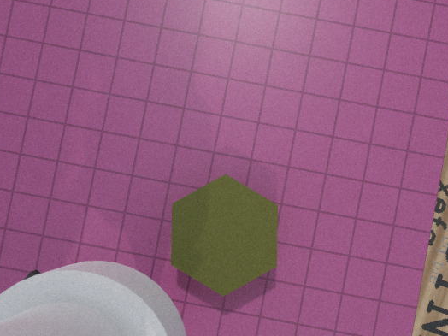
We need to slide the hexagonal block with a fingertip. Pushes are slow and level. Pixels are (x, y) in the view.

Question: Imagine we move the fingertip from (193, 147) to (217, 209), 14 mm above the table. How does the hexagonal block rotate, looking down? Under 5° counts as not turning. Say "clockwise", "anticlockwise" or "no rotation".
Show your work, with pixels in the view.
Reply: In the view, it goes mostly down.
The center of mass is at (225, 233).
The push's line passes through the center of mass.
Pushing down, through the center of mass, slides it with almost no turn.
Answer: no rotation
